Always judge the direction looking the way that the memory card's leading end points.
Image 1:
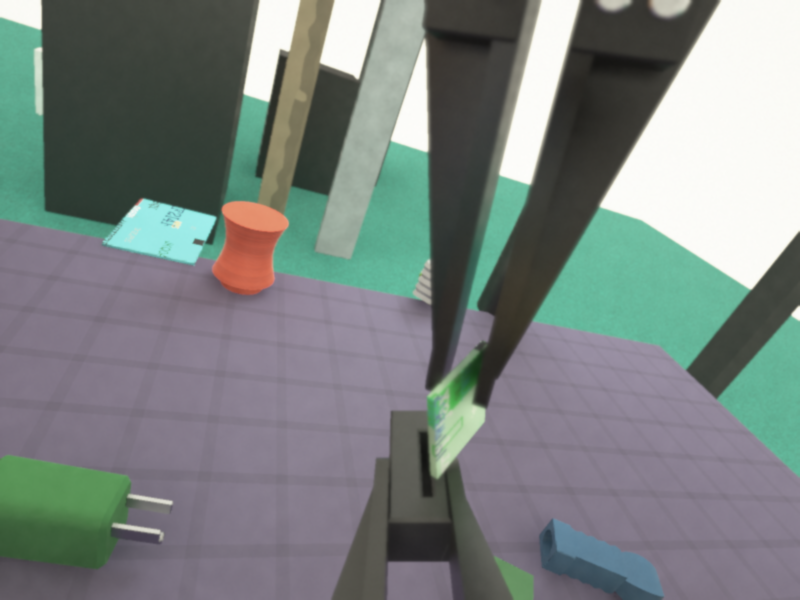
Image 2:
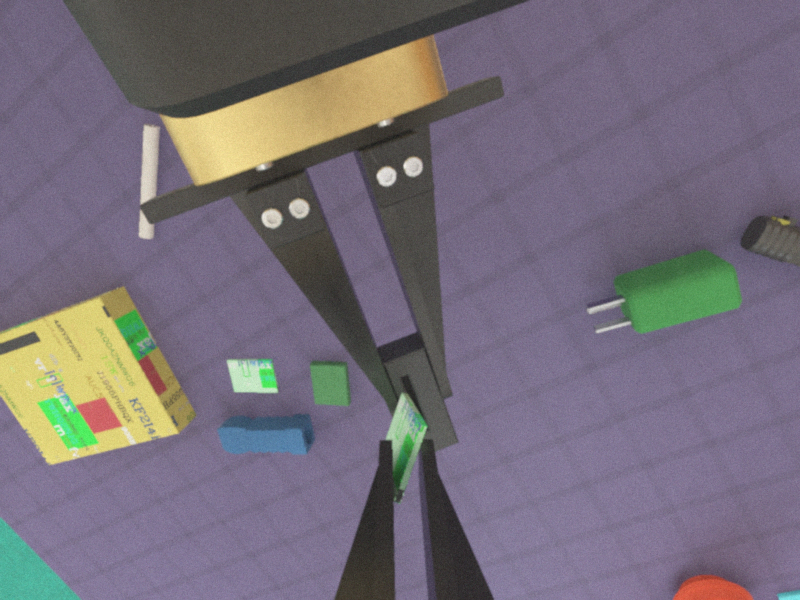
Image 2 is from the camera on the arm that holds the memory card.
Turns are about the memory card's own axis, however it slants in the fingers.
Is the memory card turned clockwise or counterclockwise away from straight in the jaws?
clockwise
